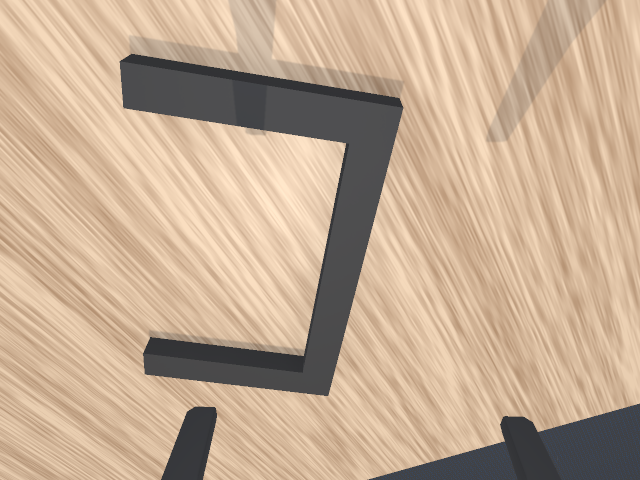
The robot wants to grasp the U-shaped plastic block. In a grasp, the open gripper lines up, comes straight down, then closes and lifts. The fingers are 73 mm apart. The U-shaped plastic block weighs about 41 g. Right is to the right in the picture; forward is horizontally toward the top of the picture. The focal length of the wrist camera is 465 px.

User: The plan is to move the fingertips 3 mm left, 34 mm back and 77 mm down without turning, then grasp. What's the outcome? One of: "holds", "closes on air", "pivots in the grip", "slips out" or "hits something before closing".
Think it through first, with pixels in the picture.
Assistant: Open fingertips: (255, 308) and (423, 313)
Their height above the table: 7 mm
Way in: clear.
The fingers overlap it by 4 mm from their tips.
Width at the pads: 14 mm
Once gripped, the pads press on it about 5° from head-on.
Weight: about 41 g
Center of mass: (285, 264), 30 mm horizontally from the middle of where it's gripped
The pads can hold that.
Answer: holds
